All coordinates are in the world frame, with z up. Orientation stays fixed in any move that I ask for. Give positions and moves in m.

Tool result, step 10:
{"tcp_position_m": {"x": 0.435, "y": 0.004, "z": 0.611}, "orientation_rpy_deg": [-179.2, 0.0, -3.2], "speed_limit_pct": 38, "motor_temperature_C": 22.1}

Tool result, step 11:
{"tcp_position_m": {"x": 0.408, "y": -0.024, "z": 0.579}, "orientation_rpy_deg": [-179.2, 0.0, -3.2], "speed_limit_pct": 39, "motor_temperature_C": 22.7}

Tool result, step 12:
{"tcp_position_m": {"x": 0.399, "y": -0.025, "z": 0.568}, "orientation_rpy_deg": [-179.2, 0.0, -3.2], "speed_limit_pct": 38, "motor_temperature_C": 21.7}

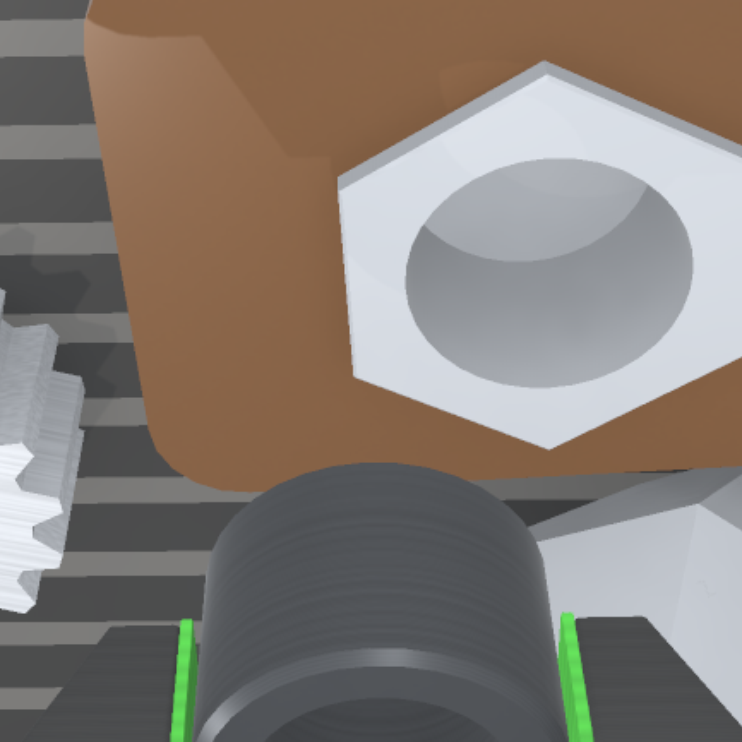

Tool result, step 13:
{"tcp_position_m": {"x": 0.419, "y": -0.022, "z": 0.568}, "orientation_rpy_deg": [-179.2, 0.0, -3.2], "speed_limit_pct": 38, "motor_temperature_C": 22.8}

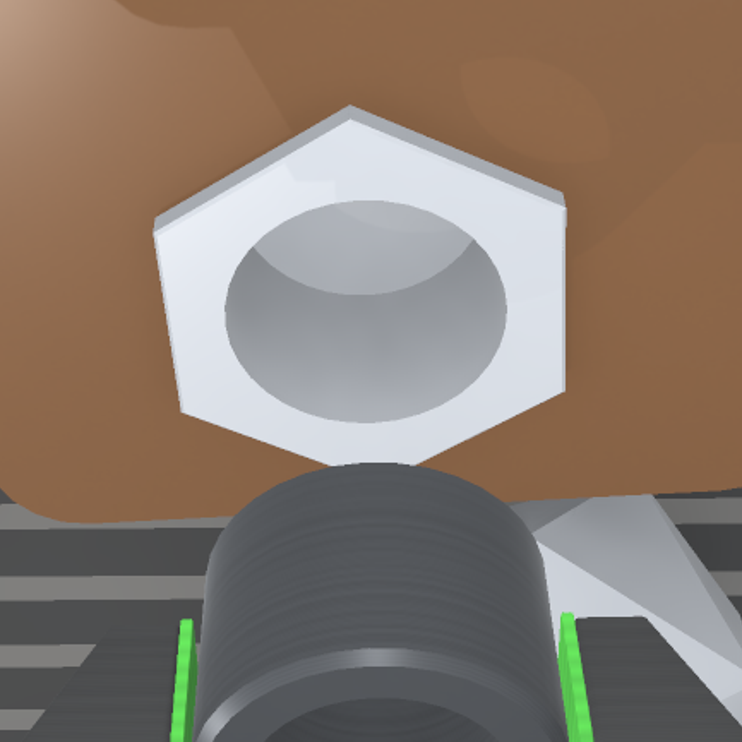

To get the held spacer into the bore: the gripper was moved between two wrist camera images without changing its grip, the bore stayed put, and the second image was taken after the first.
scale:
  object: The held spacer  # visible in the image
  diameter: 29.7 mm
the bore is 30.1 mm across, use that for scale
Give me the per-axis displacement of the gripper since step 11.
{"x": 0.011, "y": 0.002, "z": -0.011}
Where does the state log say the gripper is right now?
{"x": 0.419, "y": -0.022, "z": 0.568}
